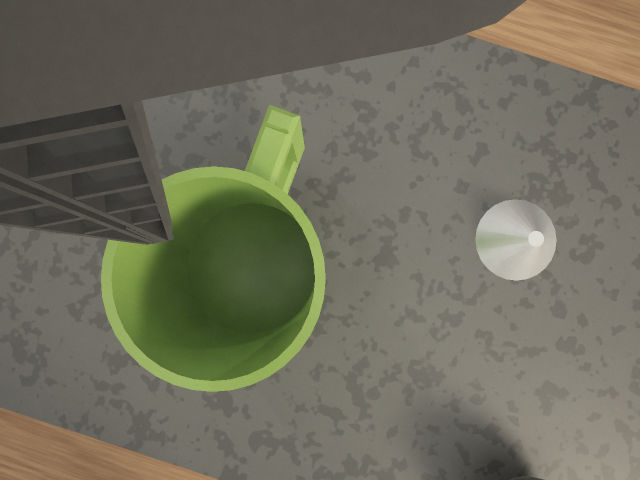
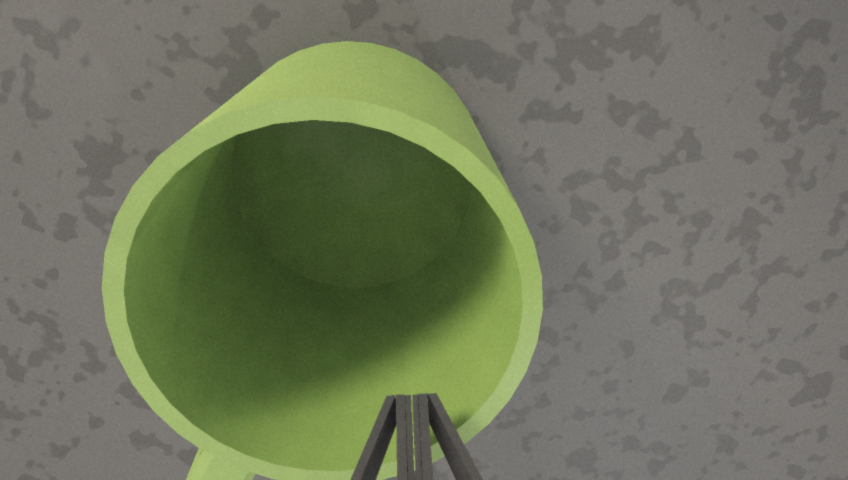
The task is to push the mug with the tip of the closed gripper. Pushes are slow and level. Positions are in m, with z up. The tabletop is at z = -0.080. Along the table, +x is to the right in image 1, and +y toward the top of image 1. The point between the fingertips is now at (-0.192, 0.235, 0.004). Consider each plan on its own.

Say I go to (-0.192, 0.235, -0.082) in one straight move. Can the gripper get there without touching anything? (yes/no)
no

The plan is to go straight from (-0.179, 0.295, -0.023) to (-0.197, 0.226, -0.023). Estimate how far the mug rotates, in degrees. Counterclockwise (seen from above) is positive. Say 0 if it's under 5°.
31
